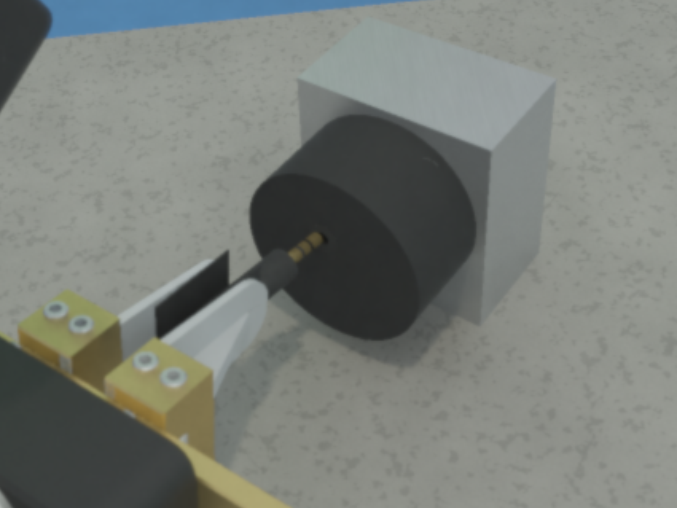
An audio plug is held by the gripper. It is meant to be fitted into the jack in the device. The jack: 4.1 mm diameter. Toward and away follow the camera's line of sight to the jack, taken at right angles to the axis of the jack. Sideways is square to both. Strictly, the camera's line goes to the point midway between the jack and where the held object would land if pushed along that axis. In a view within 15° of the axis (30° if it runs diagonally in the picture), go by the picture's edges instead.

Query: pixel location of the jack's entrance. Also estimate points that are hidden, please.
(322, 238)
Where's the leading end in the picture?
(318, 236)
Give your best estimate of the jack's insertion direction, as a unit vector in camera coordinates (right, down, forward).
[0.62, -0.52, 0.59]
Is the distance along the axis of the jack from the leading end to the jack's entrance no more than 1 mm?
yes
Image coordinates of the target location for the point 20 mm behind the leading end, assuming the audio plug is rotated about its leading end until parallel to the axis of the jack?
(274, 281)
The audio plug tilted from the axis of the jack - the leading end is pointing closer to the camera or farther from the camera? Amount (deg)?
0°
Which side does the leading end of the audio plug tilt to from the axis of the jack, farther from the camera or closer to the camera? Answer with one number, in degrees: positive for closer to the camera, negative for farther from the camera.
0
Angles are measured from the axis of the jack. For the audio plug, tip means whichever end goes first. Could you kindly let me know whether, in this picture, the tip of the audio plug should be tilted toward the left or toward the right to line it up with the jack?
The tip should be tilted toward the left.
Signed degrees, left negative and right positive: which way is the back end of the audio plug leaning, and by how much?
-5°
